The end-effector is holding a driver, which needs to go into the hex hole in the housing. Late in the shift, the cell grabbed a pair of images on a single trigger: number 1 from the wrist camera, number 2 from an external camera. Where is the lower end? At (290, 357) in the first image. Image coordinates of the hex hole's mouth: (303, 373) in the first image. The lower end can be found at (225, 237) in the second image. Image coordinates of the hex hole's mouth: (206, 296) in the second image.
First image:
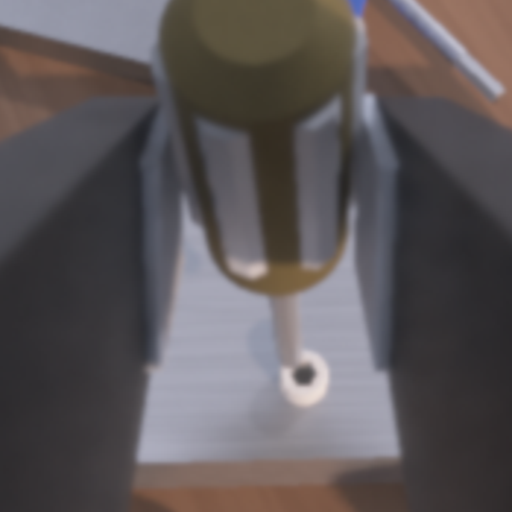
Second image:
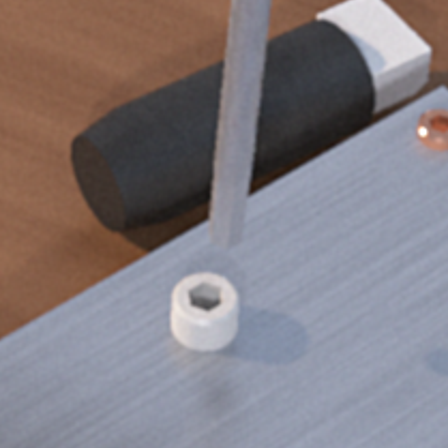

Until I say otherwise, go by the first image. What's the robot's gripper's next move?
Shift the driver 2.0 mm right. Then slide it straight in.
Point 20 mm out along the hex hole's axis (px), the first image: (305, 333)
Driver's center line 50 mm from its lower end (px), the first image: (275, 214)
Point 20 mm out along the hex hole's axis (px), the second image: (212, 164)
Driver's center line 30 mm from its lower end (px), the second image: (248, 25)
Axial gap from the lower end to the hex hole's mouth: 8.1 mm
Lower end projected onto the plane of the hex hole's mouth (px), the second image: (222, 289)
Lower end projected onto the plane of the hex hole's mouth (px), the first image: (289, 372)
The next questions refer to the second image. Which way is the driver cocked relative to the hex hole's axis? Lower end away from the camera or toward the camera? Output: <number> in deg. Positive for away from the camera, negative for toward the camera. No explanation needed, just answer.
0
